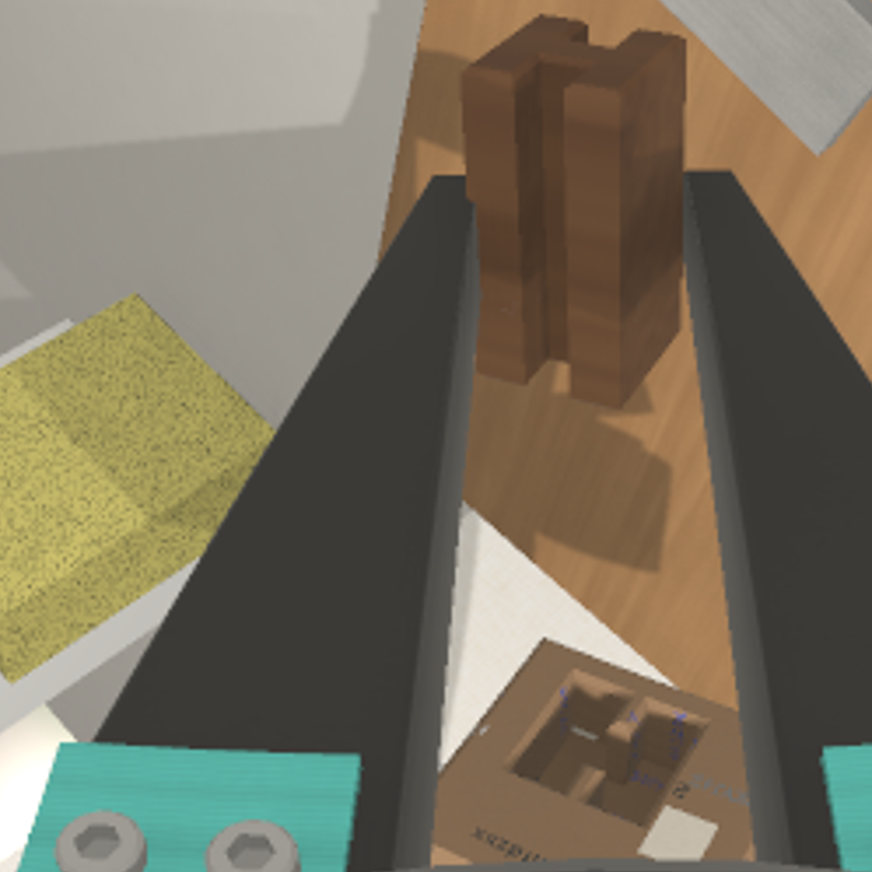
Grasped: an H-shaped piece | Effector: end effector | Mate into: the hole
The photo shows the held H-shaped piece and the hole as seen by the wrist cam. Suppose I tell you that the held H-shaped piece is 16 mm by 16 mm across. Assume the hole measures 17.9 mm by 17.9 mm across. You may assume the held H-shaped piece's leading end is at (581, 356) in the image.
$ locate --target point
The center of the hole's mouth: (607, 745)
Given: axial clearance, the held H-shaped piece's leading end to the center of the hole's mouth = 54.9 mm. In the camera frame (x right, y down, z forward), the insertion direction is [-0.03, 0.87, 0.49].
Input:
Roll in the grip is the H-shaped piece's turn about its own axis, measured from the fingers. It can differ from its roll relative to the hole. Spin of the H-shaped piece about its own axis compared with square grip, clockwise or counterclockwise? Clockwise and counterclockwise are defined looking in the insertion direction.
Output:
Clockwise
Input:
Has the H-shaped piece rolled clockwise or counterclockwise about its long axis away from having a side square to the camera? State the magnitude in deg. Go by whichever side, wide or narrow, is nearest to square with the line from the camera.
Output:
Clockwise, 25°
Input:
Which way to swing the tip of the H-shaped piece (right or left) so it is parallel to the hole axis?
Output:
Left
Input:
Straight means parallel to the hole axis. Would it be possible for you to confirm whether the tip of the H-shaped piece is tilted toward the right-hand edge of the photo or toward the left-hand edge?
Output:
It is tilted toward the right-hand edge.
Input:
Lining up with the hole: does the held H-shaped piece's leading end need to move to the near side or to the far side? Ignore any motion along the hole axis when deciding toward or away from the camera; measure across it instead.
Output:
Near side
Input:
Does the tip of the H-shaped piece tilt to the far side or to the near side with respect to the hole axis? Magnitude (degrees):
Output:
Near side, 1°
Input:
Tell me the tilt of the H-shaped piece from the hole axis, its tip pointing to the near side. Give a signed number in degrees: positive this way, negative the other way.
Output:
1
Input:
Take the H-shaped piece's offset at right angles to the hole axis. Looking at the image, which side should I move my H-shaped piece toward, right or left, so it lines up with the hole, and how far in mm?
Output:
Right, 6.0 mm
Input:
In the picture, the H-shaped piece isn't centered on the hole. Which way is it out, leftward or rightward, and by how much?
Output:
Leftward, 6.0 mm
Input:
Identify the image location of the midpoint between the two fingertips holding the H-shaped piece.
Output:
(582, 212)
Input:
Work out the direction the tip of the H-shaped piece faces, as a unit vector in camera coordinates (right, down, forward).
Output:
[0.02, 0.88, 0.47]
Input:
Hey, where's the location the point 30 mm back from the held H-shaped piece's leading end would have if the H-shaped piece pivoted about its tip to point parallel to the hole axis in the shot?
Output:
(594, 93)
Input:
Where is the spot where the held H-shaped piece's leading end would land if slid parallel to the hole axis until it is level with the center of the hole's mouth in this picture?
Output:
(562, 708)
